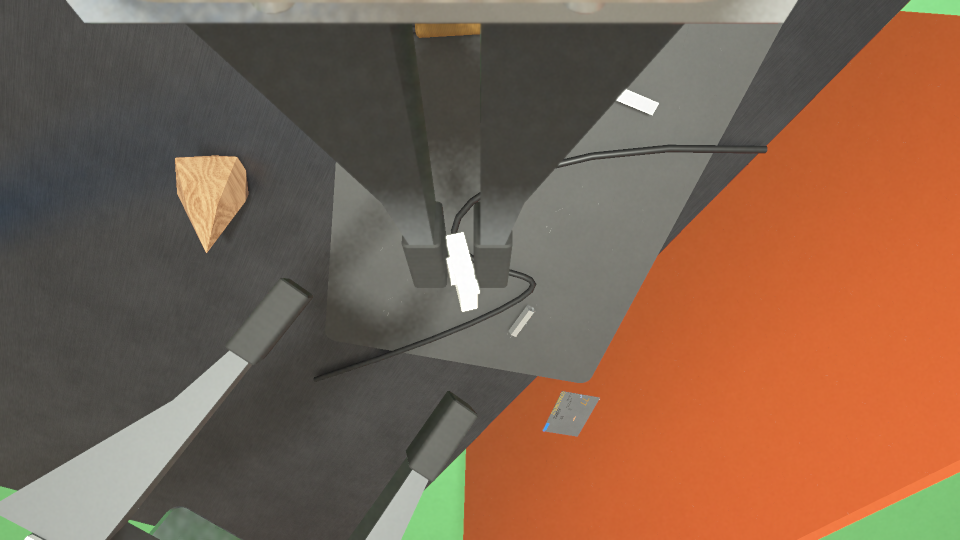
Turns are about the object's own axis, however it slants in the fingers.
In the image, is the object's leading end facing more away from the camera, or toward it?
away

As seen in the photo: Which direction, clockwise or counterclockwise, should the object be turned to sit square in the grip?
clockwise

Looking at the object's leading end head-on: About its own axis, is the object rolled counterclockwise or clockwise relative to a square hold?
clockwise

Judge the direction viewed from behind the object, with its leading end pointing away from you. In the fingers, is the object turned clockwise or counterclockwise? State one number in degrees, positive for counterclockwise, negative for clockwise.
14
